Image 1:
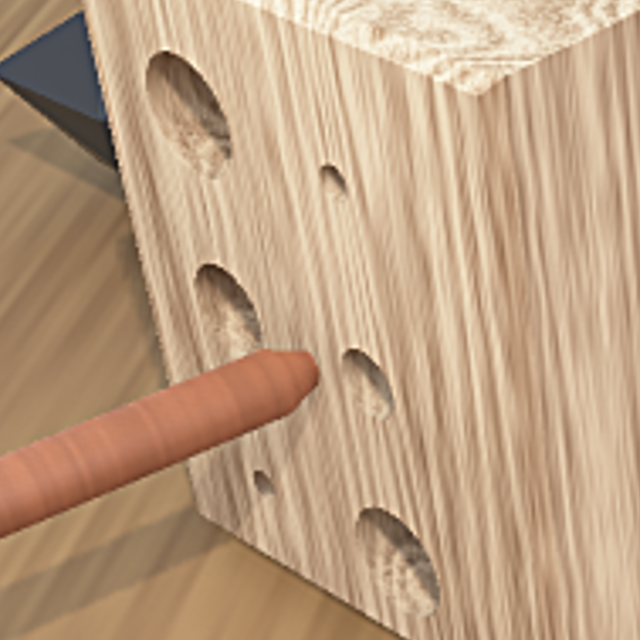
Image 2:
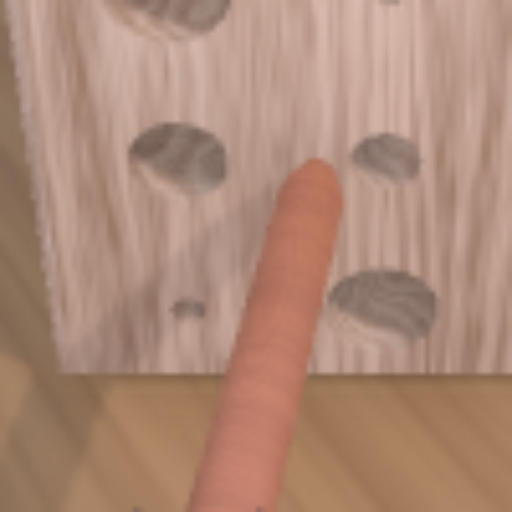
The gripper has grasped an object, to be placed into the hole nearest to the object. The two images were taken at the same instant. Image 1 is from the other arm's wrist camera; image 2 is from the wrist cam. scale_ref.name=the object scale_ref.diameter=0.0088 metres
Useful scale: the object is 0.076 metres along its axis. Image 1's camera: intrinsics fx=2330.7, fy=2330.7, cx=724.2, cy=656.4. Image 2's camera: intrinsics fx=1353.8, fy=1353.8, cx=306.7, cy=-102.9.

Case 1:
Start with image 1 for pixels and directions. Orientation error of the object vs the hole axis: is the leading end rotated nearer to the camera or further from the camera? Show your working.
Leading end at (311, 367)
30 mm back along its center line: (93, 459)
If it were straight, that would be at (114, 474)
The difference has a component of 14.1 px further from the camera
At about 3.38 px/mm, that's 14.1 / 3.38 = 4.2 mm
Its back end leans asin(4.2 / 30) = 8° that way, so its leading end points nearer to the camera
Final answer: Nearer
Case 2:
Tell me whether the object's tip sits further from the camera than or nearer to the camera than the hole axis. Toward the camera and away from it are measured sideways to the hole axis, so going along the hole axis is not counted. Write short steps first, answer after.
Image 1: leading end at (311, 367), hole at (367, 384)
Image 2: leading end at (317, 171), hole at (385, 162)
Let g be the gap along the axis, d the offset away from image 1's camera, and s the offset downward in image 1
s ≈ -5.2 mm
In image 1 it looks 5.0 mm out along the axis: 0.87 g + 0.49 d + 0.01 s = 5.0
In image 2 it looks -8.9 mm across the axis (right is positive): -0.84 d + 0.55 s = -8.9
Solving: g = 1.8 mm, d = 7.2 mm
Final answer: Further
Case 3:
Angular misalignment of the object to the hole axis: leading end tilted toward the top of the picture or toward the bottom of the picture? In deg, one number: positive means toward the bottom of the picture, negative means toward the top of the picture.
6
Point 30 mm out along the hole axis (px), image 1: (172, 494)
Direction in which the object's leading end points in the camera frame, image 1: [0.79, -0.42, 0.45]
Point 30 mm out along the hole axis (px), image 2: (395, 337)
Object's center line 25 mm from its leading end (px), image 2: (281, 314)
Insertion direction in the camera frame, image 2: [0.01, -0.50, 0.87]
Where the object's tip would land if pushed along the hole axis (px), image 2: (318, 163)
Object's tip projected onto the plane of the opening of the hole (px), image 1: (321, 361)
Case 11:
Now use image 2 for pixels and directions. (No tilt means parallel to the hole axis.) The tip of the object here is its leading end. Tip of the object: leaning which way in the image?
Right
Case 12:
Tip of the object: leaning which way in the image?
Right
